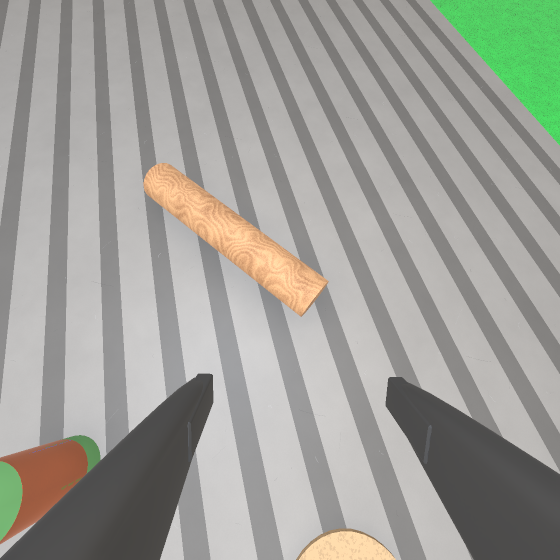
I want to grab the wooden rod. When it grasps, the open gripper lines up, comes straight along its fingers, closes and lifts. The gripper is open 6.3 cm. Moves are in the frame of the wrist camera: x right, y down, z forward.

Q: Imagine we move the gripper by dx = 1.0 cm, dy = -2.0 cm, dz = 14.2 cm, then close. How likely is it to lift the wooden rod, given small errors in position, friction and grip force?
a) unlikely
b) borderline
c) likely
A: a

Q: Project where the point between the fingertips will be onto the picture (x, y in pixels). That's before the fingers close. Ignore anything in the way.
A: (299, 301)
